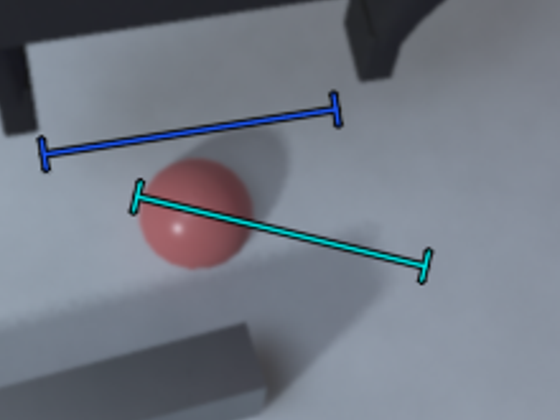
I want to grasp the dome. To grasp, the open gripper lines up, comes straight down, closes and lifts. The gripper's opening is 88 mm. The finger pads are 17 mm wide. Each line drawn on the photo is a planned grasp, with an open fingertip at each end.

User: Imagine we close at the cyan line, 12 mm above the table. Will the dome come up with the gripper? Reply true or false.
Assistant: false
